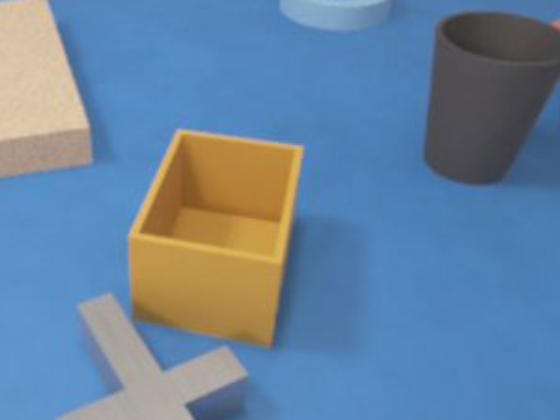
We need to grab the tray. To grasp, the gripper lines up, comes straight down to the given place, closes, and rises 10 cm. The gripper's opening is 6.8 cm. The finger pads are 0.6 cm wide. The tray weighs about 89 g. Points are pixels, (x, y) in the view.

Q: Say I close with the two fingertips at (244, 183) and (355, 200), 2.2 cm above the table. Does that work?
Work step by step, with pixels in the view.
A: Way in: clear.
Between the pads: nothing. They close 0.3 cm to the side of it.
Answer: No
